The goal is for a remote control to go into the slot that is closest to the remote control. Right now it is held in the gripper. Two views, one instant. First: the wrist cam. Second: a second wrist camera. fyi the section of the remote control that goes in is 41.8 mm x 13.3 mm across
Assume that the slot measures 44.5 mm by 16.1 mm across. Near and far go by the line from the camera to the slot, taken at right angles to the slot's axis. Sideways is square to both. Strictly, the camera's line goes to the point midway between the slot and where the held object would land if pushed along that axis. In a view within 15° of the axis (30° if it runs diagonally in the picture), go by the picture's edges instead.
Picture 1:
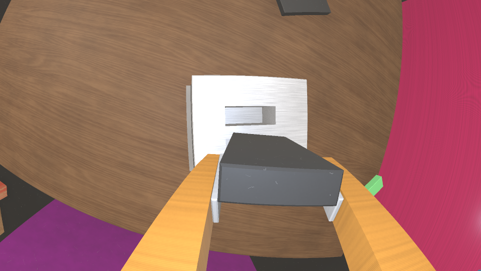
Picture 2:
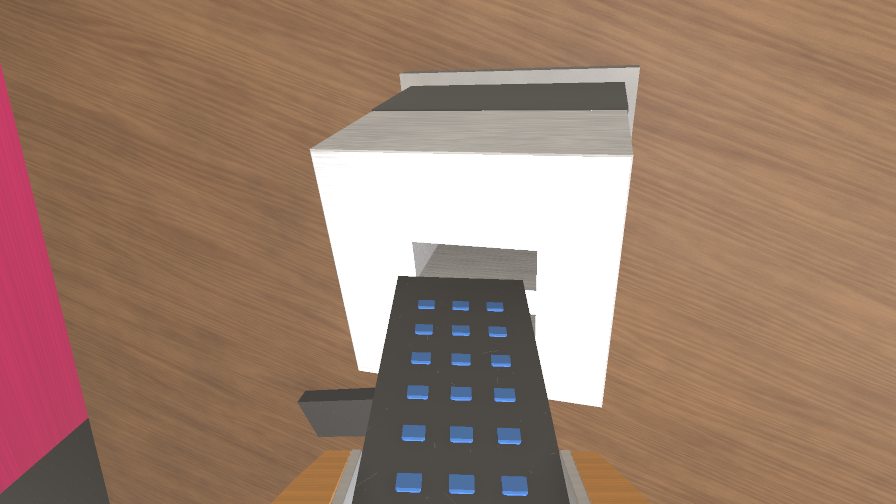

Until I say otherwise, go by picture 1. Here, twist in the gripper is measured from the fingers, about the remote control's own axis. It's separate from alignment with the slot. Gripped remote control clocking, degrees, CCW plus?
-2°

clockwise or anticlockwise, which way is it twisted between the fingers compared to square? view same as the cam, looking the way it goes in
clockwise

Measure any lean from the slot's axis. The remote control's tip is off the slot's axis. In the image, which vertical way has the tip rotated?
Up

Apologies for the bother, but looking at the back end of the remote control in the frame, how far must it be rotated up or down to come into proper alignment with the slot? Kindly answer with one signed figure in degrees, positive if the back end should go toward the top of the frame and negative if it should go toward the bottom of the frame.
+7°

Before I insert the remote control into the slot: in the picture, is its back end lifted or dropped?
Dropped

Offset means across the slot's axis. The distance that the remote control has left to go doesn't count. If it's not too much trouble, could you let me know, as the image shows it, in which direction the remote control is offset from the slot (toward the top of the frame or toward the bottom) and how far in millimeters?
Toward the top of the frame, 6 mm

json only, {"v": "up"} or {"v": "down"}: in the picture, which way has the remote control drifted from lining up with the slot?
{"v": "up"}

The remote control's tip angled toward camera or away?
away

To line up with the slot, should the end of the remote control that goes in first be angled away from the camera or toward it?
toward

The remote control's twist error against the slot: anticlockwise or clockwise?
The twist error is clockwise.
